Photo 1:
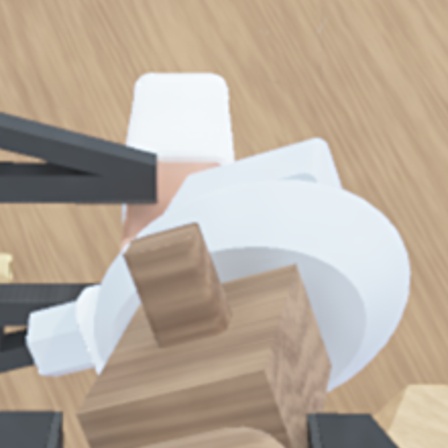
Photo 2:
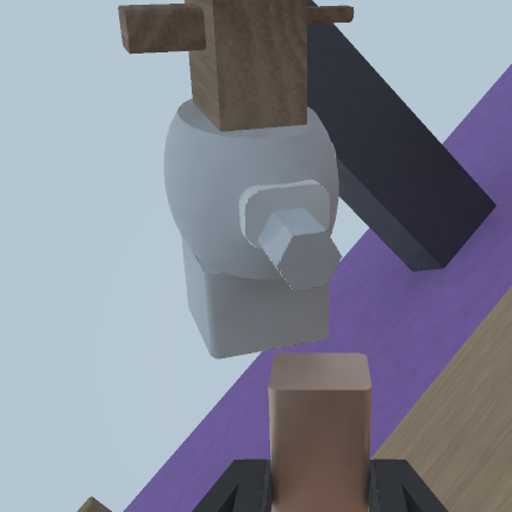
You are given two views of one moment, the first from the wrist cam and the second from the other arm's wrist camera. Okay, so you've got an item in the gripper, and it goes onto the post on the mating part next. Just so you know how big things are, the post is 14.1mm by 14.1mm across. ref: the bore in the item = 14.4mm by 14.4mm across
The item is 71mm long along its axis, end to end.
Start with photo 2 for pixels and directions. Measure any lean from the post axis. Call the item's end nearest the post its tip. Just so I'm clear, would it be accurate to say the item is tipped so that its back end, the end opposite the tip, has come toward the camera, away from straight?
Yes
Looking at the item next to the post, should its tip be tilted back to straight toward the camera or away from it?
Its tip should be tilted back toward the camera.
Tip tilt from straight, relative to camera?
11° away from the camera.
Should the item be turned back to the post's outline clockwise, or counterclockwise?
clockwise
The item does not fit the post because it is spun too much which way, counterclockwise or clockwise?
counterclockwise
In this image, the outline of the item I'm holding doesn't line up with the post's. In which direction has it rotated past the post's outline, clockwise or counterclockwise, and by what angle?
Counterclockwise, 20°.
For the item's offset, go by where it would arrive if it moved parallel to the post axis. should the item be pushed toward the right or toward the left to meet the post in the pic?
toward the right
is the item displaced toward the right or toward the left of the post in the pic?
toward the left
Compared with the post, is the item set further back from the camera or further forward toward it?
Further back
